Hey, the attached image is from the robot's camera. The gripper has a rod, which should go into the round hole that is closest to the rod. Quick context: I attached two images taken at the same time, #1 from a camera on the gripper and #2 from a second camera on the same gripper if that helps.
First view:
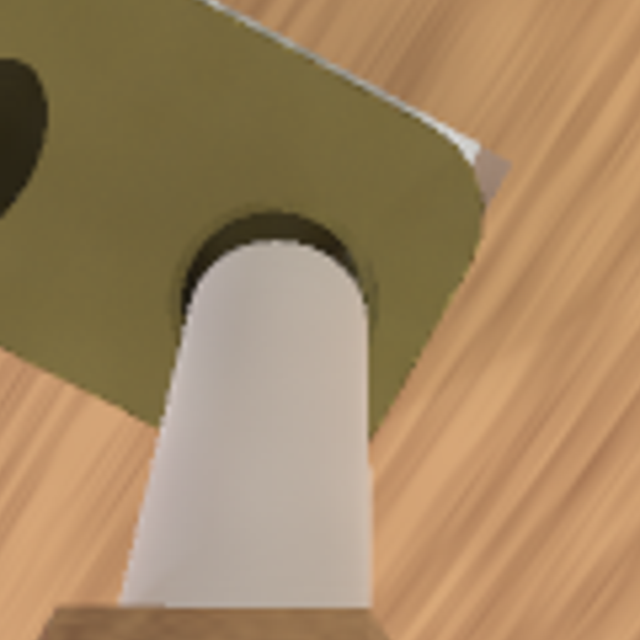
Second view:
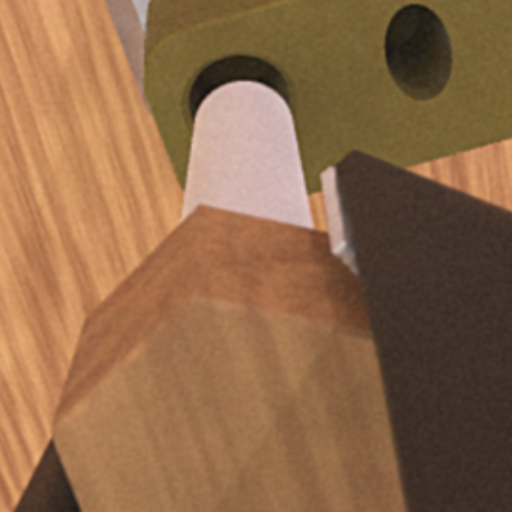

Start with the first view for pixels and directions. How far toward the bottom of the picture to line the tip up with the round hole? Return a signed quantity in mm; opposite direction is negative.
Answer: 0

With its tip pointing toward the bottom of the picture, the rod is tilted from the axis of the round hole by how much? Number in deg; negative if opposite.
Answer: -11

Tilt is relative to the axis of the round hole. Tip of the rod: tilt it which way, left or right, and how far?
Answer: 6° to the left

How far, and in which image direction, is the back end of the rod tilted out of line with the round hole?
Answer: 6° to the left
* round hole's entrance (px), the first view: (274, 304)
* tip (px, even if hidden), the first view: (278, 322)
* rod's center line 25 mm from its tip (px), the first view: (265, 435)
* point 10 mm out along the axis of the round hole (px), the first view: (280, 324)
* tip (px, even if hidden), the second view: (243, 127)
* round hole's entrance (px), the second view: (239, 104)
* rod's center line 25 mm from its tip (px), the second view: (245, 177)
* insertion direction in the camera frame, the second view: [-0.08, -0.46, 0.89]
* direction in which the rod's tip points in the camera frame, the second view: [-0.02, -0.27, 0.96]
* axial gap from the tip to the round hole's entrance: 9 mm
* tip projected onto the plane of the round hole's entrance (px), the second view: (240, 103)
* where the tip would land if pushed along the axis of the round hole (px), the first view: (272, 304)
